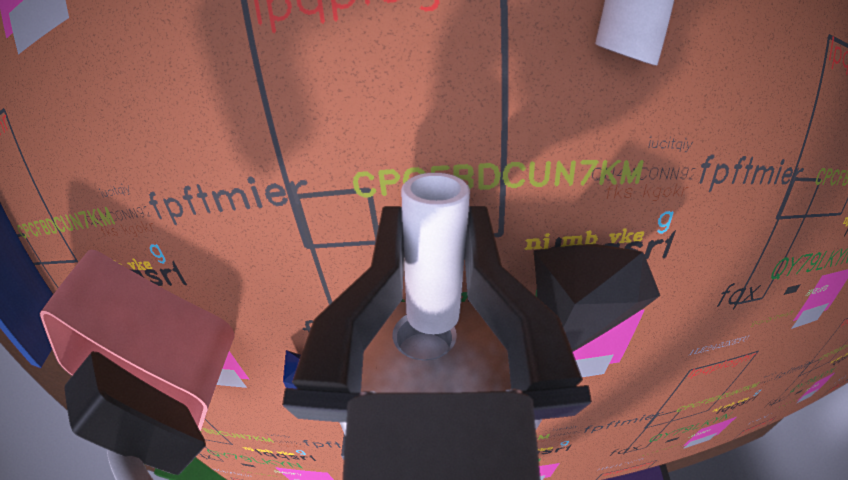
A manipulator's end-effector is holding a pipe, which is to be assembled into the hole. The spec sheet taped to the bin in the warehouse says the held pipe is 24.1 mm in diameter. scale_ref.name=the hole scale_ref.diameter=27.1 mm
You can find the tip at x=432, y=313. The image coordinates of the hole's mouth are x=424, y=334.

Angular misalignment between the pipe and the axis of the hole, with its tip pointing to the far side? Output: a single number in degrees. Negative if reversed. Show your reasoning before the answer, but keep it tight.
If it were straight, the pipe would be seen about 41° from end-on
It's seen about 41° from end-on
Its tail end leans 41 - 41 = 0°
Answer: 0
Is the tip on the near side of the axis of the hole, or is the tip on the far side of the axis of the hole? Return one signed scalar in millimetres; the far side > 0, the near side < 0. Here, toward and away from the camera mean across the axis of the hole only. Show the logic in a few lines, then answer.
Tip at x=432, y=313, hole at x=424, y=334
Gap along the axis ≈ 14.6 mm
Pushed straight in, it lands at x=432, y=333
Its miss has a component of 0.8 px to the far side
Scale that way ≈ 1.59 px/mm
Offset = 0.8 / 1.59 = 0.5 mm
Answer: 0.5
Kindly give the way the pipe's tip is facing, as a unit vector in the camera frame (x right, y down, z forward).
[0.00, 0.79, 0.61]
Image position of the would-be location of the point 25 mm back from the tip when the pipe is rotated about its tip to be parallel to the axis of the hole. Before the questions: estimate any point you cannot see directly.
x=433, y=273
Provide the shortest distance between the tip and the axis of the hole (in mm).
3.9 mm
